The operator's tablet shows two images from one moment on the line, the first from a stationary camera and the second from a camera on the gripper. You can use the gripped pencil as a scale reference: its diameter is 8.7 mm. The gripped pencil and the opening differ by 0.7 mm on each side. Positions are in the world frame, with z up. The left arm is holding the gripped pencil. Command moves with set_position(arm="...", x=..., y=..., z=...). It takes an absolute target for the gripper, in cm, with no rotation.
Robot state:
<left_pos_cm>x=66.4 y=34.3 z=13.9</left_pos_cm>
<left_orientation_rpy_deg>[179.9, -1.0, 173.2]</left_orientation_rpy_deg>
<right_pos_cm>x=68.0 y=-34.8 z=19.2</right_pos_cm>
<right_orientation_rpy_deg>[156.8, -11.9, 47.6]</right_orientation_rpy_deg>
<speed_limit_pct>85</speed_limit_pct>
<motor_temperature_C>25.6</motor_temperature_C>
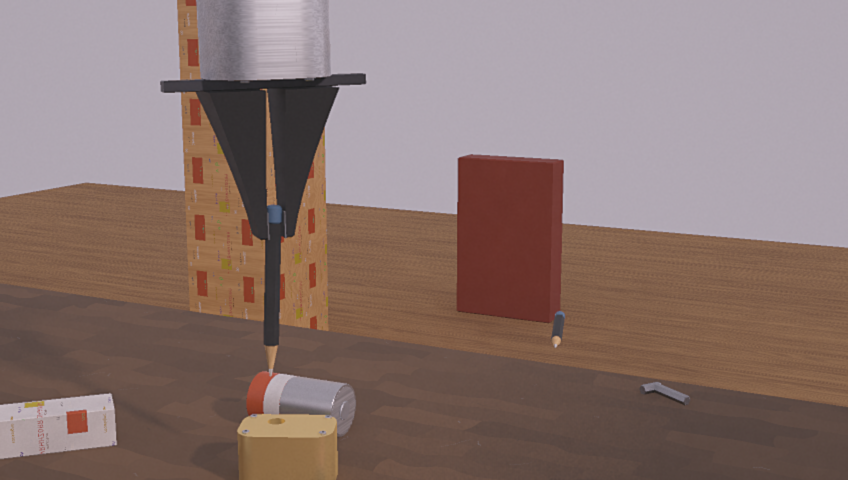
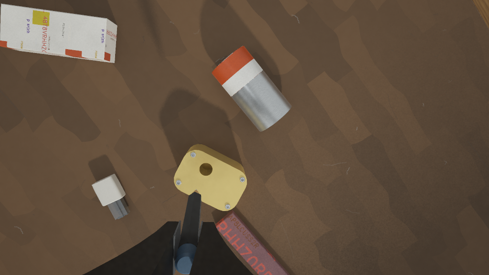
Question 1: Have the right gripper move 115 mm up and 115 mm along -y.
set_position(arm="right", x=68.0, y=-46.3, z=30.7)
